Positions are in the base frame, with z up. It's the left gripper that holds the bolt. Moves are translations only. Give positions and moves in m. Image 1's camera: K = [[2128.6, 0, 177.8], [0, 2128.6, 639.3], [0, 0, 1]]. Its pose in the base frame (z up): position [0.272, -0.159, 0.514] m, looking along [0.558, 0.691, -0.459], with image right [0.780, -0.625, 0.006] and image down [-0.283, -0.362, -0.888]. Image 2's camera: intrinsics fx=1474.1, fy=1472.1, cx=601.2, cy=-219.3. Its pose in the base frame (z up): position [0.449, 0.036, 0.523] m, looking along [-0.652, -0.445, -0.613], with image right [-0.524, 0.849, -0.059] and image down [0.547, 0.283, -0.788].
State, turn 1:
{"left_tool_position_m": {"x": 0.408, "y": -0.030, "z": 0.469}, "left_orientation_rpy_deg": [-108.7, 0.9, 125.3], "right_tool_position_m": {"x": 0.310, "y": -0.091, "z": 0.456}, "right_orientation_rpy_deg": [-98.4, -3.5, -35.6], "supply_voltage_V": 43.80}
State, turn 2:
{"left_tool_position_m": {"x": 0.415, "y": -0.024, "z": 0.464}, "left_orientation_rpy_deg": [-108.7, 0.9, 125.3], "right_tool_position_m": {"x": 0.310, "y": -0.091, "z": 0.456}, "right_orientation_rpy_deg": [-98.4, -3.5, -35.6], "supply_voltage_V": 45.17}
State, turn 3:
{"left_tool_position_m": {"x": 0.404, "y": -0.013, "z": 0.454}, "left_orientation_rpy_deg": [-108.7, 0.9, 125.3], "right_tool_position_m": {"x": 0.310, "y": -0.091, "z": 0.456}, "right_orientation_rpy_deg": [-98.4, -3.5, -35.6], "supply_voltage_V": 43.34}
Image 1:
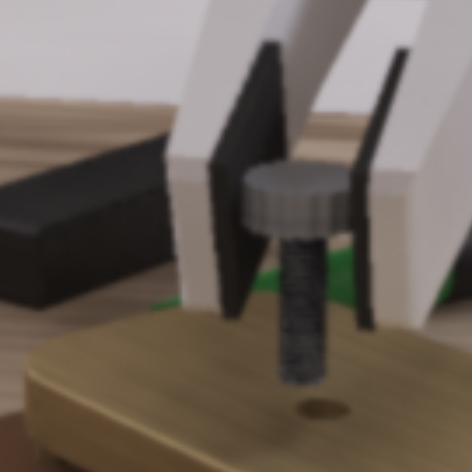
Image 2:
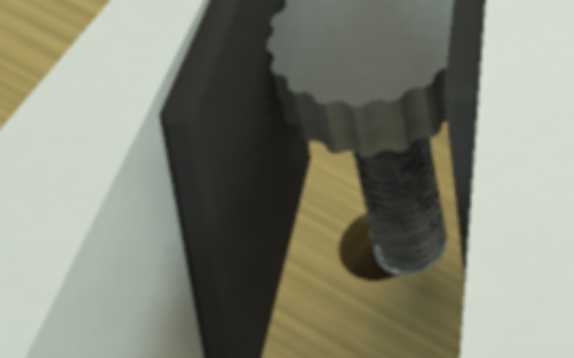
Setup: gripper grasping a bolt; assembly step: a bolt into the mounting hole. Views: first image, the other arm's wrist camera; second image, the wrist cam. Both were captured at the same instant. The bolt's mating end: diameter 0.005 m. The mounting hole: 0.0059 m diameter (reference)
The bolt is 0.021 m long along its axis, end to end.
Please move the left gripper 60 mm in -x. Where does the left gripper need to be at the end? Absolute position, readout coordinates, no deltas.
{"x": 0.344, "y": -0.013, "z": 0.454}
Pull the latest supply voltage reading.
43.34 V
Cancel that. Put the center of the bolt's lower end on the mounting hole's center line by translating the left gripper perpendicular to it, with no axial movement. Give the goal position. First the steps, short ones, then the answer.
Now at {"x": 0.404, "y": -0.013, "z": 0.454}
Move by {"x": 0.000, "y": -0.003, "z": 0.000}
x: 0.404 + 0.000 = 0.404
y: -0.013 - 0.003 = -0.016
z: 0.454 + 0.000 = 0.454
So: {"x": 0.404, "y": -0.016, "z": 0.454}
